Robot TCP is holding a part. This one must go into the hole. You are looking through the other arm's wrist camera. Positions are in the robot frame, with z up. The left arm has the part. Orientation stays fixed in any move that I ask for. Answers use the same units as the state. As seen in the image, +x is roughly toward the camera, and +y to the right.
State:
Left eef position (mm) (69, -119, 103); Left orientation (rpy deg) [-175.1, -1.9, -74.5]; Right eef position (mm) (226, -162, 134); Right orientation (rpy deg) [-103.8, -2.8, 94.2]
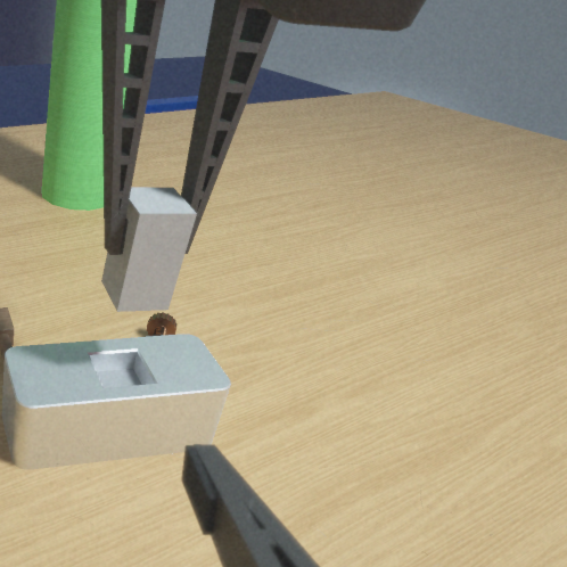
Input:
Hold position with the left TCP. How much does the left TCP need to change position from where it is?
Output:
(0, 0, 0)
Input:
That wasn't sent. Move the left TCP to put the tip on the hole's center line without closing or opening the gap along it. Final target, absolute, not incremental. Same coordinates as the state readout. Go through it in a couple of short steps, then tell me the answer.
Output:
Now at (69, -119, 103)
Move by (2, 0, 0)
x: 69 + 2 = 71
y: -119 + 0 = -119
z: 103 + 0 = 103
Answer: (71, -119, 103)
